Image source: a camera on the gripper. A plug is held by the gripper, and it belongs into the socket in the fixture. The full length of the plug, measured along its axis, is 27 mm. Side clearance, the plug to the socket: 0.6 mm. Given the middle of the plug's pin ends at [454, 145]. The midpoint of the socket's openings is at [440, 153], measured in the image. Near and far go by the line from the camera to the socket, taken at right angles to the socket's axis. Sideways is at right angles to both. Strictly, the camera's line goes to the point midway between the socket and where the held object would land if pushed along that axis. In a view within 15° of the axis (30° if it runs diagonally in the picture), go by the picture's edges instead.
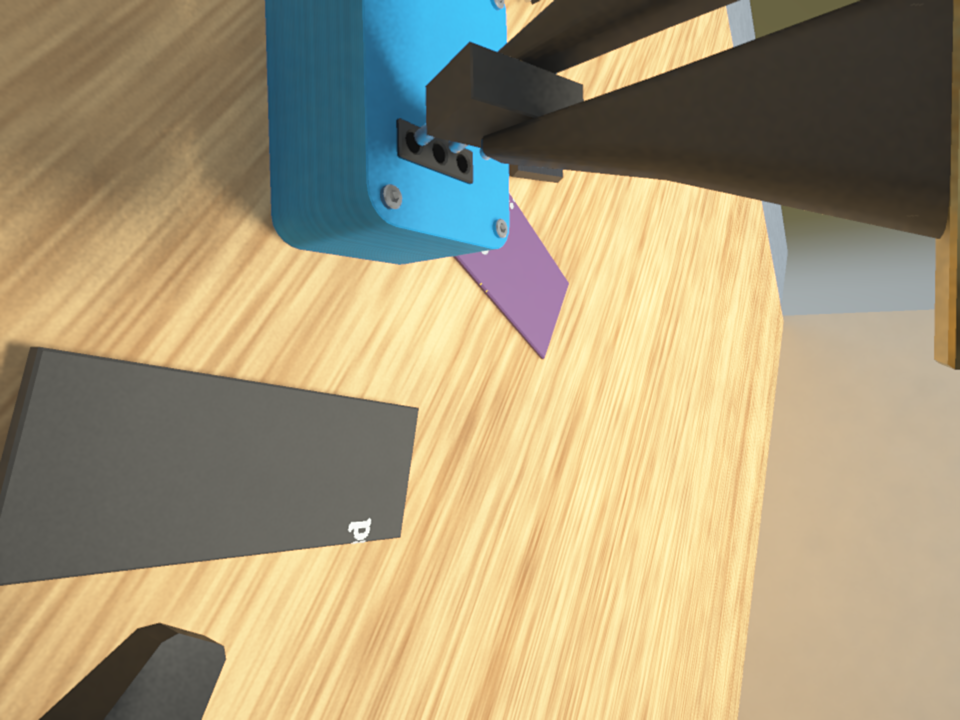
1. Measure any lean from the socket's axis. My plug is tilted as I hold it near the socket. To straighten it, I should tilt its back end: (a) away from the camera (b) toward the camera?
a
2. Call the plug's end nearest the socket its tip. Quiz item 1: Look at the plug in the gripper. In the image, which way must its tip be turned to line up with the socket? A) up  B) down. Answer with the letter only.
A
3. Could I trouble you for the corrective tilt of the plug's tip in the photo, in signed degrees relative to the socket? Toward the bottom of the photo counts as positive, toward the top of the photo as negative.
-9°
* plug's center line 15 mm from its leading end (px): [494, 117]
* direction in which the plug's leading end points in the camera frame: [-0.55, -0.01, 0.84]
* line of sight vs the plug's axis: 37°
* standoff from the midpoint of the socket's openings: 5 mm
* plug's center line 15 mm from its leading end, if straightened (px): [511, 125]
